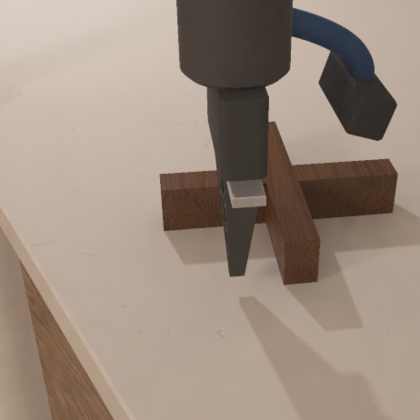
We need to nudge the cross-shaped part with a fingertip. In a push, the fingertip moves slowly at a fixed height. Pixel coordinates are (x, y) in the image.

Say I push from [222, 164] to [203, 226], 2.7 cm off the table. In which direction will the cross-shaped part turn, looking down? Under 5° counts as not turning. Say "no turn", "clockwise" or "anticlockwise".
anticlockwise
